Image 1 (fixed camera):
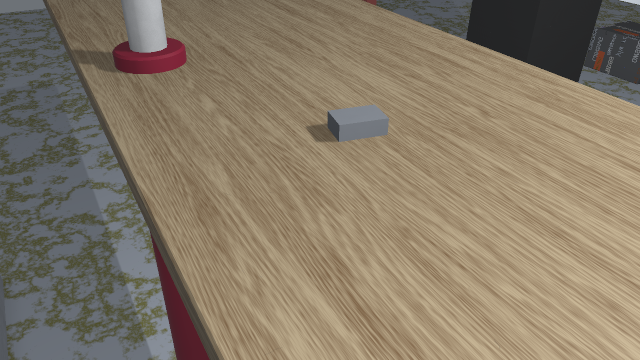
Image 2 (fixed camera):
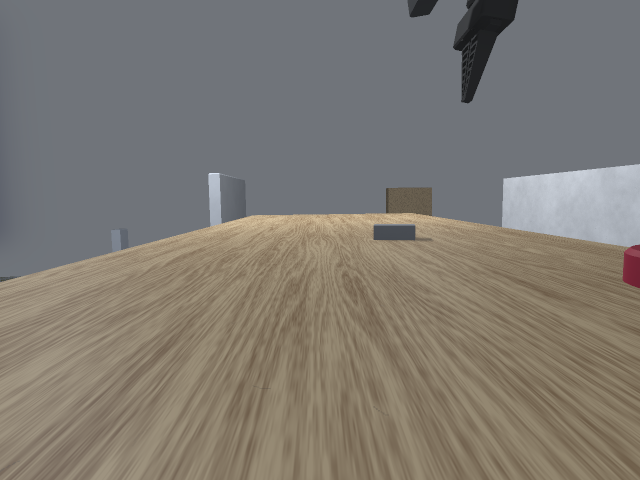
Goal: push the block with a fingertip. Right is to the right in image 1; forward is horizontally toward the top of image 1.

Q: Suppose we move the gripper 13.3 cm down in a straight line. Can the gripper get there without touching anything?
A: Yes
